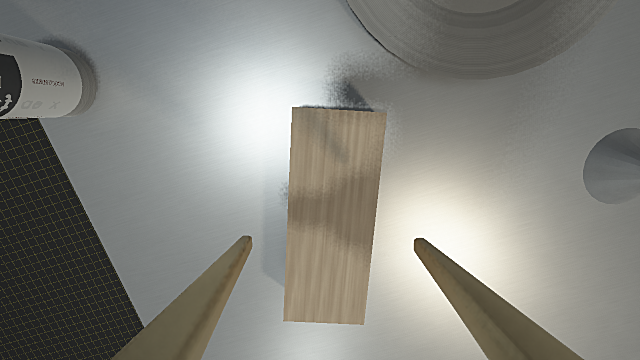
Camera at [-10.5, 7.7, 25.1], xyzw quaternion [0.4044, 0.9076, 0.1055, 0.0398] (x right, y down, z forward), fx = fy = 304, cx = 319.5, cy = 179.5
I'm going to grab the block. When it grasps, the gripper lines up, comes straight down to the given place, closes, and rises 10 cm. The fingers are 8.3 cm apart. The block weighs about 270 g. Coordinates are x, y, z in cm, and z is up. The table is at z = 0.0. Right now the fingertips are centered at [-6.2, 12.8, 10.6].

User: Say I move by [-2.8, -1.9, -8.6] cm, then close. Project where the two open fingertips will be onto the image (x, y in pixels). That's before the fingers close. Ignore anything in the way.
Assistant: [278, 153] and [386, 155]

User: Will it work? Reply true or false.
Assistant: true

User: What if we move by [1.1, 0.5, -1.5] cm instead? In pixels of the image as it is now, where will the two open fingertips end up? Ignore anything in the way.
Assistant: [251, 249] and [396, 251]

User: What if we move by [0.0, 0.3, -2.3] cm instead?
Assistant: [263, 228] and [404, 230]
